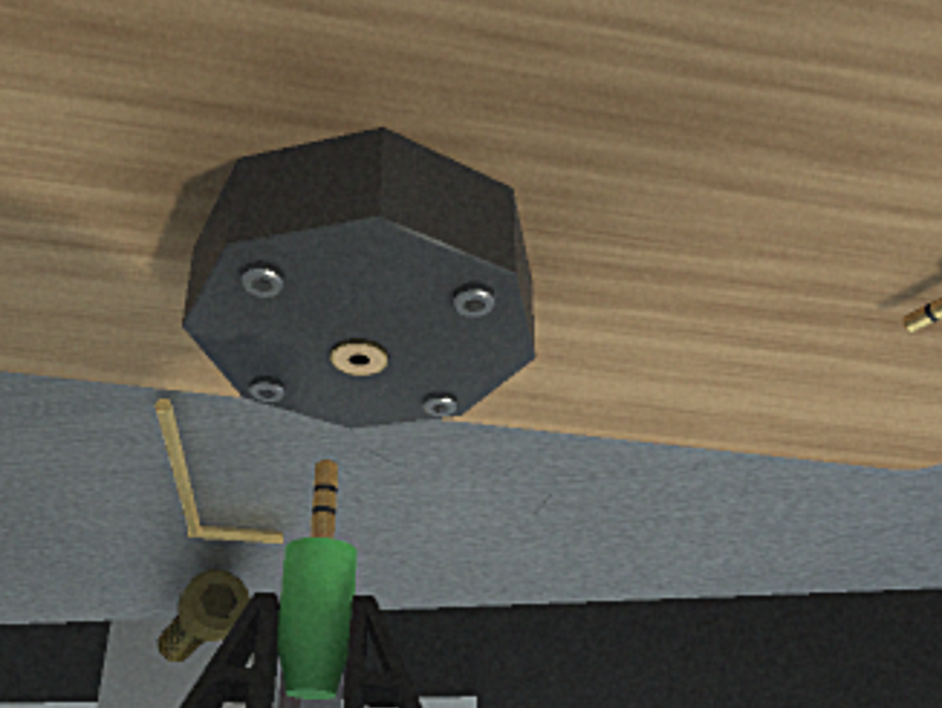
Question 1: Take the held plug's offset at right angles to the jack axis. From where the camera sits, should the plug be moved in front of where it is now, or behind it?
behind
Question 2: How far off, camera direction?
12.3 mm too close to the camera.
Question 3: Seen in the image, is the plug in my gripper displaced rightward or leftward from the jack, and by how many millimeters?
Leftward, 4.1 mm
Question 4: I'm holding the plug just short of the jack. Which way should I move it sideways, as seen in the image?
Right.
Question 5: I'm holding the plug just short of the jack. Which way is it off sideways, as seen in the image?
Left.
